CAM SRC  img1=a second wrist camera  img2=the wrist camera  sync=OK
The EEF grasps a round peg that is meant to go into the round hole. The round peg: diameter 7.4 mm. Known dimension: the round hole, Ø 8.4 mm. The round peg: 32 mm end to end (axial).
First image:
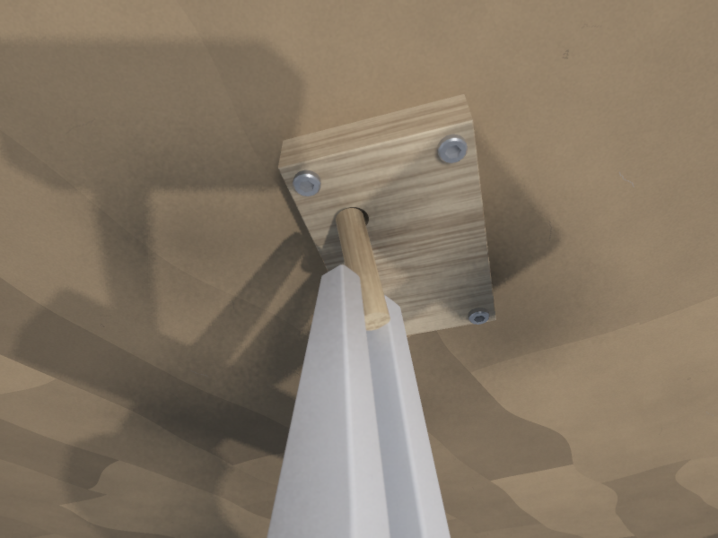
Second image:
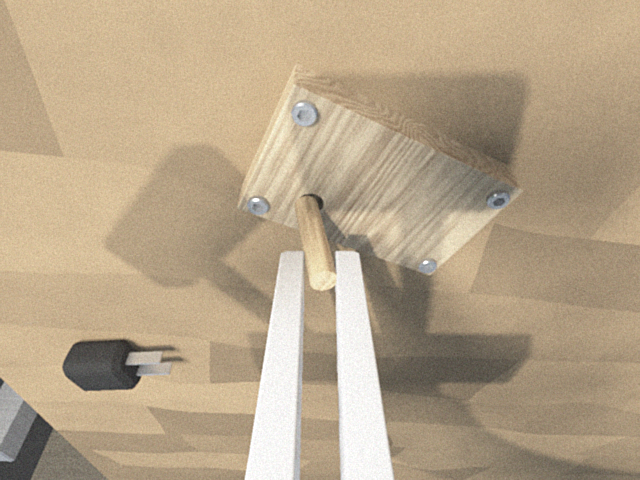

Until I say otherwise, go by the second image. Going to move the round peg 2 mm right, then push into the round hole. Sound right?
No. Tilt the round peg's back end 10.5° left and 4.6° away from the camera, pivoting on its tip. Then make that move, and slide it straight in.
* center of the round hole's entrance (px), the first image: (353, 219)
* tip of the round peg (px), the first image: (349, 218)
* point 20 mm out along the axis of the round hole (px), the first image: (353, 274)
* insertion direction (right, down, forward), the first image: [-0.01, -0.73, 0.69]
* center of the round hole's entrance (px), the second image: (310, 203)
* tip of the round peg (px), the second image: (305, 205)
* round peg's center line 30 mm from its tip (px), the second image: (322, 274)
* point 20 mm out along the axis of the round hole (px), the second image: (308, 250)
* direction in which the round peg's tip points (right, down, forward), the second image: [-0.17, -0.67, 0.72]
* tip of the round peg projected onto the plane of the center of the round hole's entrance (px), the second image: (306, 203)
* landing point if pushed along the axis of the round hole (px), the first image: (349, 215)
